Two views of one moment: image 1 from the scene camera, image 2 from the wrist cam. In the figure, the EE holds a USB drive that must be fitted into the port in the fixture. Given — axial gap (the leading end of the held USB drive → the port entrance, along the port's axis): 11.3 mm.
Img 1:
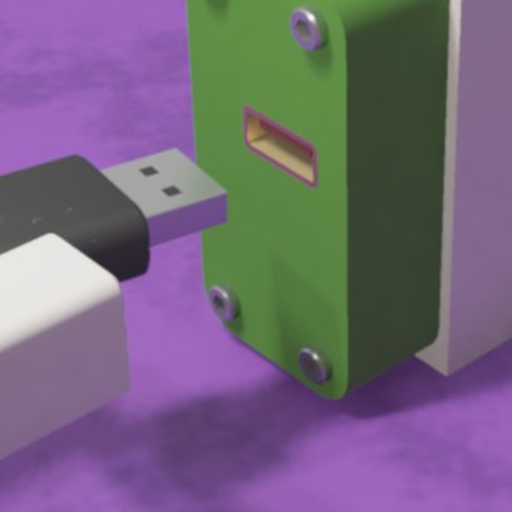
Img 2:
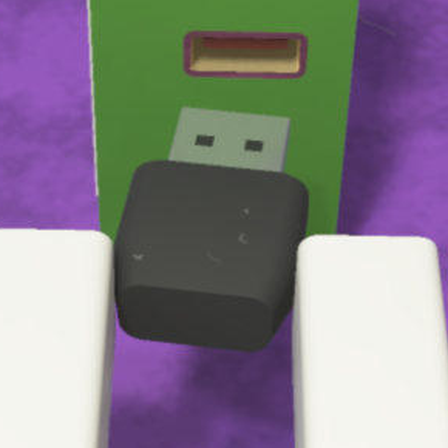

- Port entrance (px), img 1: (279, 146)
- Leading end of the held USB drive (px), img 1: (202, 184)
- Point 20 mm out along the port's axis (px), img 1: (148, 206)
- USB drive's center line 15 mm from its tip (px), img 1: (89, 219)
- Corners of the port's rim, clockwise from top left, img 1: (247, 110), (312, 149), (313, 182), (248, 143)
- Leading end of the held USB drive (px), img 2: (235, 127)
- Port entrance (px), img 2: (245, 54)
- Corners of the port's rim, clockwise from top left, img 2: (191, 36), (300, 38), (298, 72), (190, 70)
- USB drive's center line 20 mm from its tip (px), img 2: (209, 247)
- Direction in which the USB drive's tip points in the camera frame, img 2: [0.14, -0.69, 0.71]
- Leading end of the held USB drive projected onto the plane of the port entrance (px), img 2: (235, 63)
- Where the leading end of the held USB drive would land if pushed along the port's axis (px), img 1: (274, 151)

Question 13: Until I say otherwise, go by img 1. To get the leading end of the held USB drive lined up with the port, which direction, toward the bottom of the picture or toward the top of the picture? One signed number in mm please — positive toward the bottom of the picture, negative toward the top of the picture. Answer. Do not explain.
-0.3

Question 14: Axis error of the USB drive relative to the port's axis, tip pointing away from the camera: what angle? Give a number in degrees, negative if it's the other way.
-4

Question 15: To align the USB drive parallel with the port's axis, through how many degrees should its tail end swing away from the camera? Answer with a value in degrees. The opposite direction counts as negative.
-4

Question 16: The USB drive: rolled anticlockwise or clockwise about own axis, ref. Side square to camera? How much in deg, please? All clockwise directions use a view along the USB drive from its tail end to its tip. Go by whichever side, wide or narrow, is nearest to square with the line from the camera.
Clockwise, 35°

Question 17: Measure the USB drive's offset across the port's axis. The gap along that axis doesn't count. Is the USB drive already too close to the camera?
No

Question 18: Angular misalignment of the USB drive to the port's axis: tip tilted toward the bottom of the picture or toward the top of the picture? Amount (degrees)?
Down, 7°

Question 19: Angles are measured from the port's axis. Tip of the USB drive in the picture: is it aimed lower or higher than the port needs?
lower
